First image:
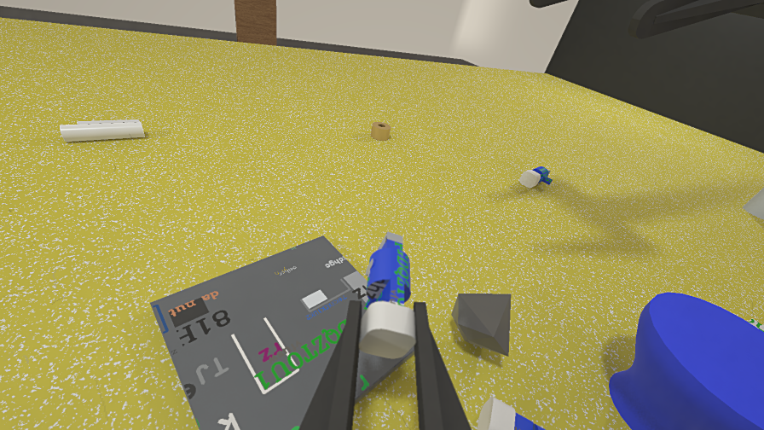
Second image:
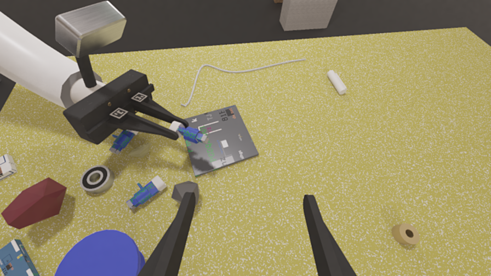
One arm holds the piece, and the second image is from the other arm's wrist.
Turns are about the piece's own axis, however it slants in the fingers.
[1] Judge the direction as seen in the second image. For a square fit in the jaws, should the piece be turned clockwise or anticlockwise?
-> clockwise
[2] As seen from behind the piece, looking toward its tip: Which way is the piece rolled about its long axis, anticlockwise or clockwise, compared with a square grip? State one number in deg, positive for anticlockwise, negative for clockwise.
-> -21
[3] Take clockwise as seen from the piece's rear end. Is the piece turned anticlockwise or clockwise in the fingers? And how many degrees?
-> 21° clockwise
